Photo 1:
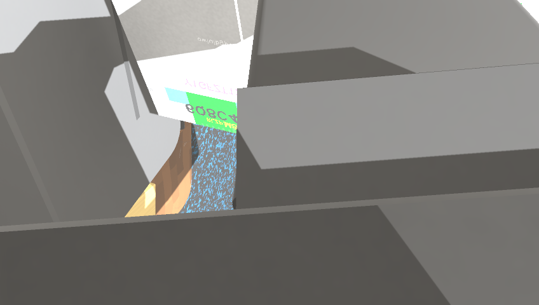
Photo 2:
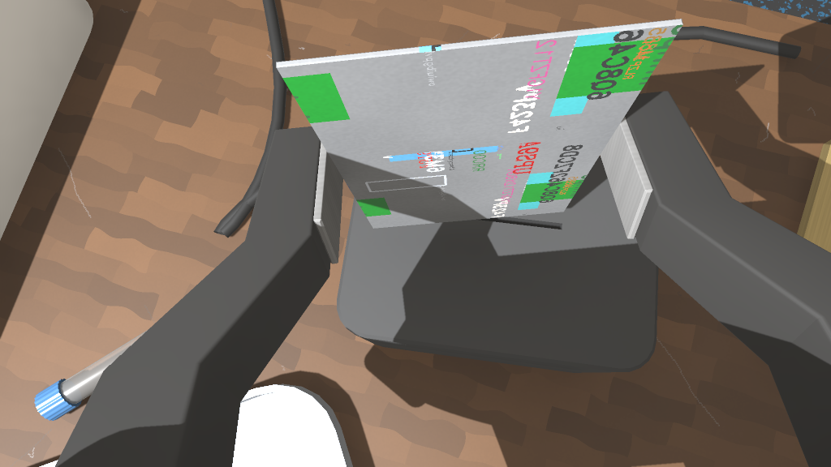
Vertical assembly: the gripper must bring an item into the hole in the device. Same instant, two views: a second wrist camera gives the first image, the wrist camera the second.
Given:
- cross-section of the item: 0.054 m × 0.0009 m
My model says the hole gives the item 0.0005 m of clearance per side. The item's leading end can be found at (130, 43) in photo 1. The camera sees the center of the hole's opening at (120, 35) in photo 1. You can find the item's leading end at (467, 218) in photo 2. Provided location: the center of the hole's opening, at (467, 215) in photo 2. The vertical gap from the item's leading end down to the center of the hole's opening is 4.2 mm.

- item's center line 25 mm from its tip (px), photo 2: (468, 190)
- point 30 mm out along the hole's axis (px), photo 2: (473, 180)
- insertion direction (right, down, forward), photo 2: [0.04, 0.25, 0.97]
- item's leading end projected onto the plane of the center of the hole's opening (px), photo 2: (466, 222)
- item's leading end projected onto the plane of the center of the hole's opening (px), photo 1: (115, 40)

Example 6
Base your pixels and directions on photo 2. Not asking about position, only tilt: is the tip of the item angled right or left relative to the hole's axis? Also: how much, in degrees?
2 deg right

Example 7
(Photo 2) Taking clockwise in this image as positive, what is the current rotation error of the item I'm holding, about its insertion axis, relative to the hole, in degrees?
-12°

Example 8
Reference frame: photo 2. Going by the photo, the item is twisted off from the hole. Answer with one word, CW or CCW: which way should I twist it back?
CW

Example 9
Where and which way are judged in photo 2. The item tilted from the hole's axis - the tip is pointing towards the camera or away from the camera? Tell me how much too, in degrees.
1 deg away

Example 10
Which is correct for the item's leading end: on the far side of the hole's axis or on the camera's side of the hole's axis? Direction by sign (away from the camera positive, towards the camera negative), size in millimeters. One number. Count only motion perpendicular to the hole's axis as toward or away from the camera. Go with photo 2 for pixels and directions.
-2.2

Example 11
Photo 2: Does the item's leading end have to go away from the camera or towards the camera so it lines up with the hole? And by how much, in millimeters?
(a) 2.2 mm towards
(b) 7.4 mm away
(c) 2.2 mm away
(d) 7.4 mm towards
c

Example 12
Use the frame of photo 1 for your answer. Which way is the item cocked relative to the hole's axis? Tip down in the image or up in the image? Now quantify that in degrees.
2 deg down
